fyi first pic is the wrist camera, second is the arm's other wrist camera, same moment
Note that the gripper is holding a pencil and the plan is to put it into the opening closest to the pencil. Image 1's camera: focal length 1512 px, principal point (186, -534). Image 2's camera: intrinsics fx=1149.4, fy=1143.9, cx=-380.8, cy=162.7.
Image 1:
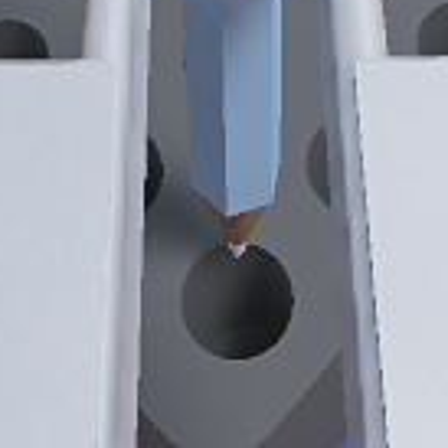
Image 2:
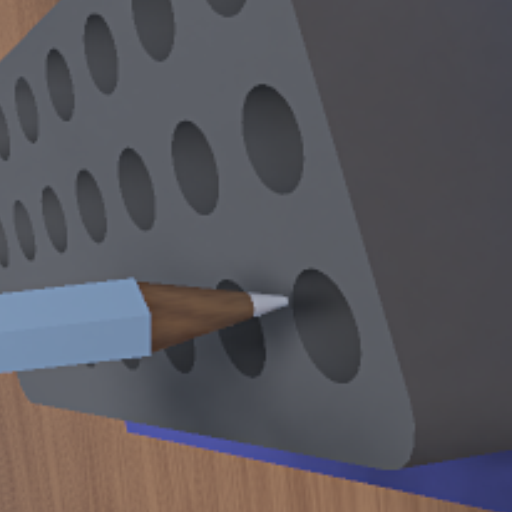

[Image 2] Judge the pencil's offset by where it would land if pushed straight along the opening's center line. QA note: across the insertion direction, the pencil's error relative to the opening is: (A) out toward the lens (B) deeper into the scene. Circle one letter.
B
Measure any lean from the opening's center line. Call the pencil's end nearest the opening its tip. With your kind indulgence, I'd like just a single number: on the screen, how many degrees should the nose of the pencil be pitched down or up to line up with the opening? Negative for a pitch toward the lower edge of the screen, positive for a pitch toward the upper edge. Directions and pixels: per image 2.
+4°
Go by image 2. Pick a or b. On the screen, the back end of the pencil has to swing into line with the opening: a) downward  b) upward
a
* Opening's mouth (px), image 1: (237, 299)
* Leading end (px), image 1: (237, 251)
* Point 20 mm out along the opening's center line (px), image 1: (225, 216)
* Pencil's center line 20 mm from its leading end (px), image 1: (236, 159)
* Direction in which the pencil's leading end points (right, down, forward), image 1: [0.03, 0.81, 0.58]
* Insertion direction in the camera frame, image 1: [0.08, 0.79, 0.61]
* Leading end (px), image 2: (285, 300)
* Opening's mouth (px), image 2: (324, 325)
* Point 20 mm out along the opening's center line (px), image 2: (146, 358)
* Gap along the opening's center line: 2.0 mm
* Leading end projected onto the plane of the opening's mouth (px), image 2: (303, 297)
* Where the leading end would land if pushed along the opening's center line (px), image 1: (238, 259)
